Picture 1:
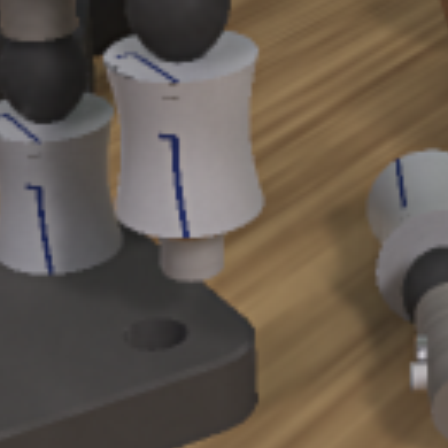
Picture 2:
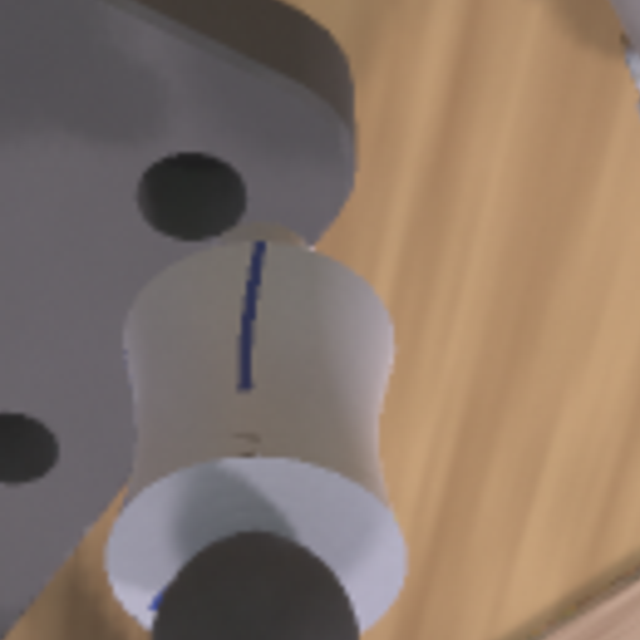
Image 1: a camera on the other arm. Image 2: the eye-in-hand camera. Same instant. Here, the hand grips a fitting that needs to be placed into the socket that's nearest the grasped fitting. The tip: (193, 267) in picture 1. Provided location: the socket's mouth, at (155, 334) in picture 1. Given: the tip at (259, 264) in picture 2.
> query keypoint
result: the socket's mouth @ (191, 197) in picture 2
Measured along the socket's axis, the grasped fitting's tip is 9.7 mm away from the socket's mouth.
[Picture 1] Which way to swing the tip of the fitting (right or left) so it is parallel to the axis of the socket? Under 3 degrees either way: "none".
none
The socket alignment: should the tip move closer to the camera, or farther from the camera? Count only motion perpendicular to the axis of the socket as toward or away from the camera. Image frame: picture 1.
farther
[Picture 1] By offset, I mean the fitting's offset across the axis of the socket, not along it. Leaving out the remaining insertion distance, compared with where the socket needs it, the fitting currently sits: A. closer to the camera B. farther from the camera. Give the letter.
A
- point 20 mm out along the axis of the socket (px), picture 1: (145, 188)
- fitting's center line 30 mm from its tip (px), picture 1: (179, 36)
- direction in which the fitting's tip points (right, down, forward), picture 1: [0.03, 0.92, 0.39]
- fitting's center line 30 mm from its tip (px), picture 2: (255, 590)
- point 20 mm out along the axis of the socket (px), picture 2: (182, 384)
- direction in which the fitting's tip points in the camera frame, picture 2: [0.01, -0.70, 0.72]
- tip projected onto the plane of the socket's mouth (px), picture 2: (260, 178)
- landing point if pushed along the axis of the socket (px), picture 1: (196, 336)
